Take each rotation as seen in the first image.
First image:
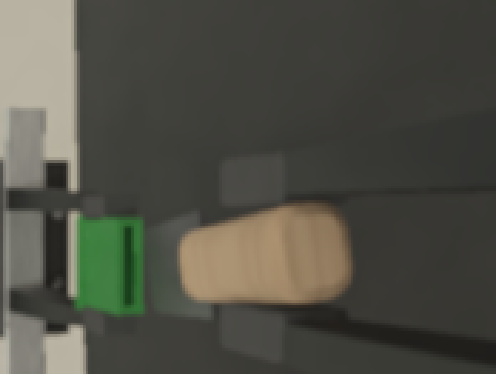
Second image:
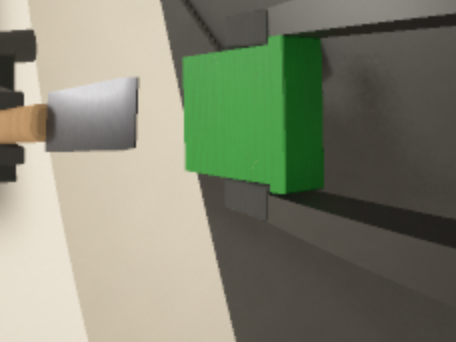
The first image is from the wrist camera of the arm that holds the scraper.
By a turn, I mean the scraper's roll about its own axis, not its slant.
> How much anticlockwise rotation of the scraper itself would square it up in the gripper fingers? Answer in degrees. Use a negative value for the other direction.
-7
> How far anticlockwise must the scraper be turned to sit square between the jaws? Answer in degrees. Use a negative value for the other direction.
-7
